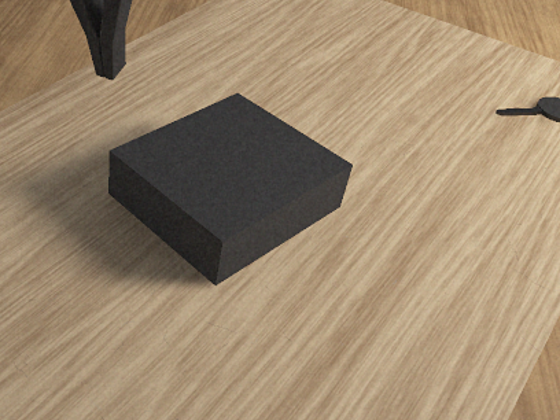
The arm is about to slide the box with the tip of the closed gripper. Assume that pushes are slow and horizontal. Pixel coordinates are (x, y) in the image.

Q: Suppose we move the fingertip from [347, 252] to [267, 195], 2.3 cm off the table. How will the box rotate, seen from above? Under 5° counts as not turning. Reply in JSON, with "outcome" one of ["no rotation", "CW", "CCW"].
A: {"outcome": "no rotation"}
